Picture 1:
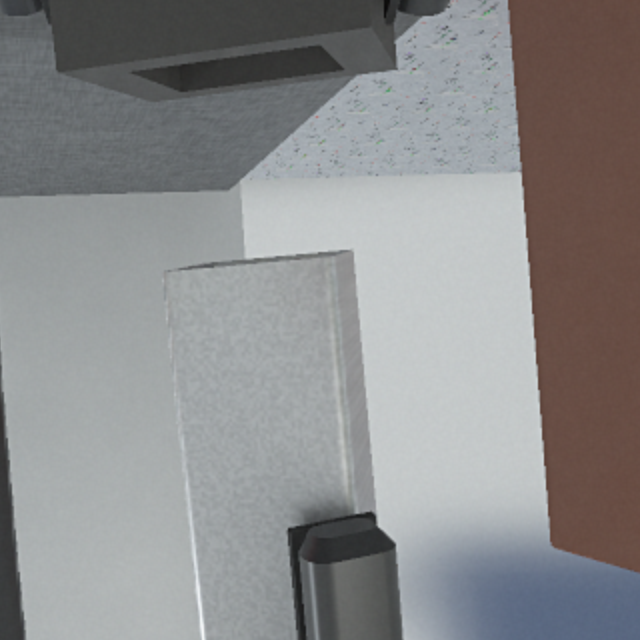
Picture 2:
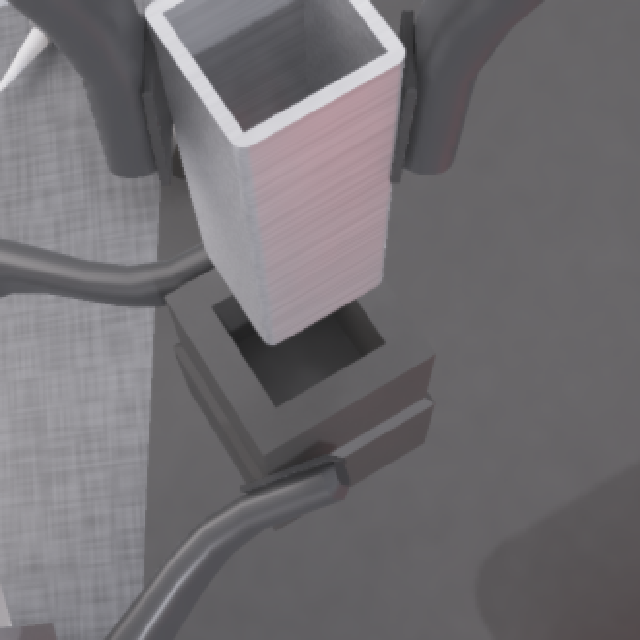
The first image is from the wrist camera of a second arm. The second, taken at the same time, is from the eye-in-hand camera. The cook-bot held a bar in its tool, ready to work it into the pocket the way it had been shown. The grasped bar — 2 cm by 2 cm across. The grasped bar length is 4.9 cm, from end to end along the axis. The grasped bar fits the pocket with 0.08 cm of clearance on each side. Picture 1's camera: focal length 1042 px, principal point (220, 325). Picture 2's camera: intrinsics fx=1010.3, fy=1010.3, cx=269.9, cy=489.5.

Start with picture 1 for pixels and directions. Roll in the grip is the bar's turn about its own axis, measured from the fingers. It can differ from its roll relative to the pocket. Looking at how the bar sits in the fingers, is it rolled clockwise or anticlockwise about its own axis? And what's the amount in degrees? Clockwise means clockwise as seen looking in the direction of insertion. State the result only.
anticlockwise, 31°

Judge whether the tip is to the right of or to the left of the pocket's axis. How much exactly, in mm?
0 mm

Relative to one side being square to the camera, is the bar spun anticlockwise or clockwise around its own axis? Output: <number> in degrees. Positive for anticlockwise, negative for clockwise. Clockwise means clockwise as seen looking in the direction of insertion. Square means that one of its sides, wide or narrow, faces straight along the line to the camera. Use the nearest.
+12
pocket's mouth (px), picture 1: (243, 71)
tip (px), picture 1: (262, 260)
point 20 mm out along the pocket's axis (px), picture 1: (259, 239)
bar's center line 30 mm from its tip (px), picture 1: (285, 503)
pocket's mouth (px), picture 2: (297, 324)
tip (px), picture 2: (292, 261)
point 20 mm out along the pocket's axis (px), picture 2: (293, 269)
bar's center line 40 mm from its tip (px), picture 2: (278, 88)
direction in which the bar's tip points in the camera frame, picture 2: [0.06, 0.26, 0.96]
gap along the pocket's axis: 22 mm
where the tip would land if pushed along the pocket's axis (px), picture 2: (297, 324)
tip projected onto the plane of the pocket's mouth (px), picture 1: (243, 70)
